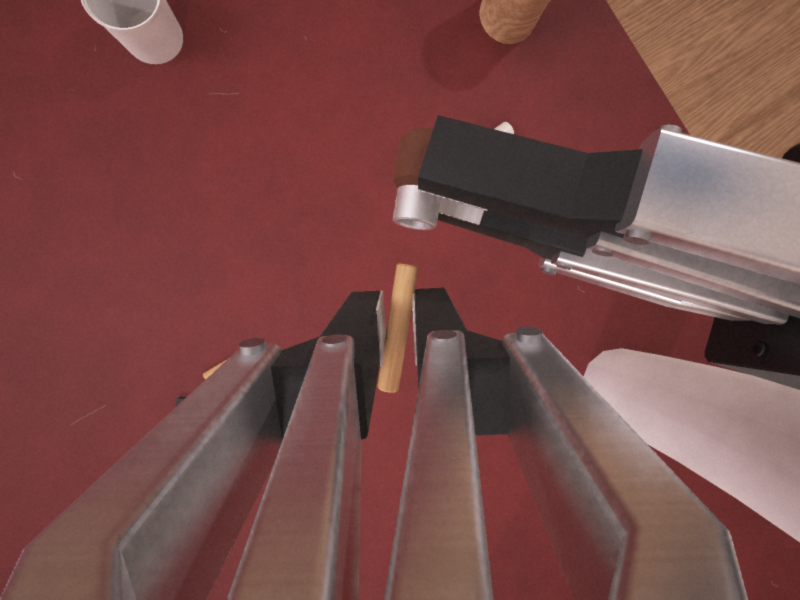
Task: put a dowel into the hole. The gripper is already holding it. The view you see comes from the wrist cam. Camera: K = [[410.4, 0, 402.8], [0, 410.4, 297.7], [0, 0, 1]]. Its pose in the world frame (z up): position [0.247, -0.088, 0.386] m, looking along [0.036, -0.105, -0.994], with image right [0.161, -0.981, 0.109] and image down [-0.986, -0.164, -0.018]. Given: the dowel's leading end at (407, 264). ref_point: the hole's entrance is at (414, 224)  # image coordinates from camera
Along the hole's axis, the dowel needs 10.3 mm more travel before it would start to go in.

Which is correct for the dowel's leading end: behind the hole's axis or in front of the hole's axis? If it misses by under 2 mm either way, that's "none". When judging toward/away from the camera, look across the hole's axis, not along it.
Behind
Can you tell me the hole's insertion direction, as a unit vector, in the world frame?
[1.00, 0.00, -0.01]
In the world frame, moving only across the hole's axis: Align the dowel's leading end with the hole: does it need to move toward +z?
Yes
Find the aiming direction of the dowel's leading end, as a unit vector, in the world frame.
[1.00, 0.01, 0.09]
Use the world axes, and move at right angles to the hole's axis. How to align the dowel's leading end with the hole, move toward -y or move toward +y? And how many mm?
0.5 mm +y
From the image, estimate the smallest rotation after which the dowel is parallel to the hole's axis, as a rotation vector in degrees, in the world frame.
[0, 6, -1]
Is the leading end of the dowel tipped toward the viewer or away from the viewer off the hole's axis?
Toward
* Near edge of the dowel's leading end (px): (407, 264)
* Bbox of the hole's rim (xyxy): [399, 220, 429, 228]
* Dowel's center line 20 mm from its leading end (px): (396, 336)
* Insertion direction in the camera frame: [0.16, -0.99, 0.04]
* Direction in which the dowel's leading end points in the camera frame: [0.16, -0.99, -0.06]
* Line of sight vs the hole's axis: 77°
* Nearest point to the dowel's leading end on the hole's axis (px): (408, 262)
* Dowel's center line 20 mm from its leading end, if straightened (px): (396, 336)
